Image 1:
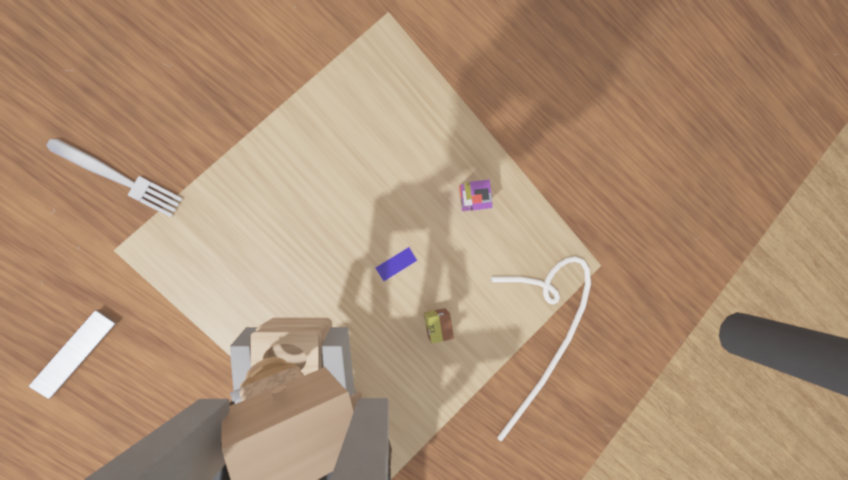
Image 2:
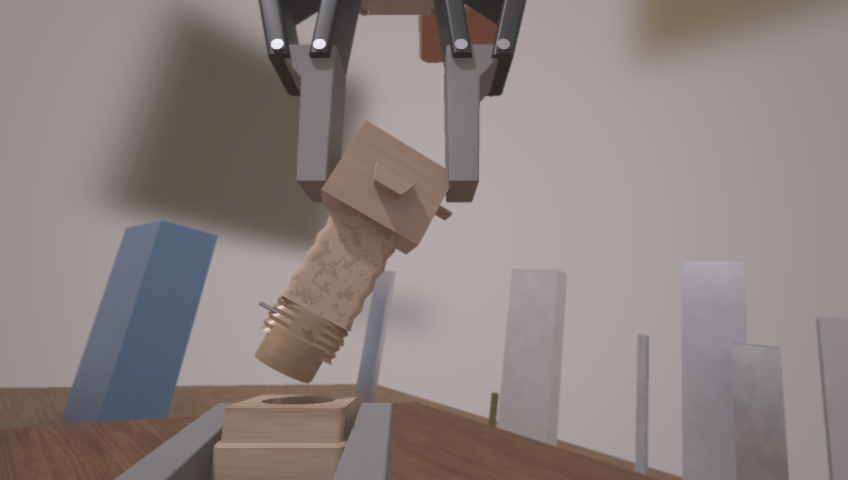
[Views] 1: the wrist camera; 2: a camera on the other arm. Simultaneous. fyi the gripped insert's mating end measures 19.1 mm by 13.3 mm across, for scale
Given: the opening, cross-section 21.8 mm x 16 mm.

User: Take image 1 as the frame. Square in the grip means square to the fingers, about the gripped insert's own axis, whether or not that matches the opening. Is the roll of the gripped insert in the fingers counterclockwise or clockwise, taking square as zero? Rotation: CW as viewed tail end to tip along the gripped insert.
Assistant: counterclockwise
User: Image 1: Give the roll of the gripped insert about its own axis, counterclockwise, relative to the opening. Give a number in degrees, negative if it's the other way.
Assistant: +15
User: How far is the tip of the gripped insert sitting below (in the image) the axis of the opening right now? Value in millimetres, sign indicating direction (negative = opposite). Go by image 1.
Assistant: +3
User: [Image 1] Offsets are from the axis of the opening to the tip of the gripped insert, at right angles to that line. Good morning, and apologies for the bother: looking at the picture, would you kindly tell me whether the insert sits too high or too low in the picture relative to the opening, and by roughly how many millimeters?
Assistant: Too low, by 3 mm
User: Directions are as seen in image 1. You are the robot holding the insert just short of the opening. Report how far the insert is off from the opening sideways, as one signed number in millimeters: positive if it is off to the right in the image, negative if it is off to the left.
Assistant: -5 mm
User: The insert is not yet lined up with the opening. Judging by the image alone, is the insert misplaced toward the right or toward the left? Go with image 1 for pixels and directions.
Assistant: Toward the left
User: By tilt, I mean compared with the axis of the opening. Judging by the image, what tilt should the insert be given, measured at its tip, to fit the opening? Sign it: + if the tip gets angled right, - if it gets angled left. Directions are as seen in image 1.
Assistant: 27°
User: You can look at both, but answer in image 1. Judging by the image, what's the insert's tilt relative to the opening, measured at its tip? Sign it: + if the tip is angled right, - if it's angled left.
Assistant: -27°
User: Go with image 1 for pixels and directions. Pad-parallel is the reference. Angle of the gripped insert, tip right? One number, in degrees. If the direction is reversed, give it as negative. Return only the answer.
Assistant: -27
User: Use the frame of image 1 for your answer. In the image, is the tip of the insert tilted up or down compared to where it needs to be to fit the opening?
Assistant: down
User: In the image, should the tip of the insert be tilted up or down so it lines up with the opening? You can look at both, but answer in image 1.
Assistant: up
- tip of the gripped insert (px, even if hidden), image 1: (267, 371)
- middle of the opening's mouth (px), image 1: (284, 359)
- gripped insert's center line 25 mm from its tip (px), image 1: (274, 389)
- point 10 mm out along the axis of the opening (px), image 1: (277, 367)
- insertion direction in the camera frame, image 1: [-0.02, -0.02, 1.00]
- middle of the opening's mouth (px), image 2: (298, 400)
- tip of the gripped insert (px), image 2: (282, 369)
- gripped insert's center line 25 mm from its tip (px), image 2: (325, 296)
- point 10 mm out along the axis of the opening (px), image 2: (301, 365)
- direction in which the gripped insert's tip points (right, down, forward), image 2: [-0.45, 0.85, -0.27]
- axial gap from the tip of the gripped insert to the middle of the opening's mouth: 9 mm
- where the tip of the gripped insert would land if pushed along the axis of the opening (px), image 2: (279, 401)
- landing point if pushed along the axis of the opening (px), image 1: (274, 365)
